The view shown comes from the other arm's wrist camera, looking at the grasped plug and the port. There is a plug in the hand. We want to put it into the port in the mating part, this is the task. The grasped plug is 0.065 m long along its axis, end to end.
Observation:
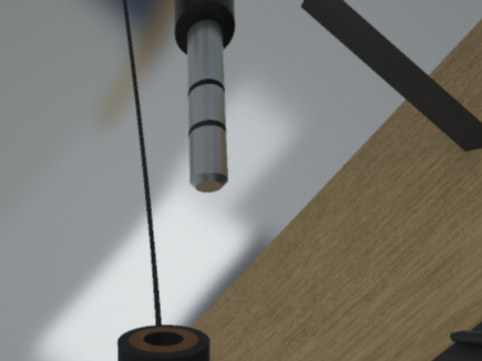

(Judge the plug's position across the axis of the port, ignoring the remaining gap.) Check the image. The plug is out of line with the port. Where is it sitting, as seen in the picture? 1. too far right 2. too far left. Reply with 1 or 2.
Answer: 1

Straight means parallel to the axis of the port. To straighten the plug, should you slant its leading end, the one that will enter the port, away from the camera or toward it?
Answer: away

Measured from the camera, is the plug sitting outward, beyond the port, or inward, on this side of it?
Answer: Outward

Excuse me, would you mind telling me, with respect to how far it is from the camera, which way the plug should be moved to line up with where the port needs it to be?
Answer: Nearer the camera
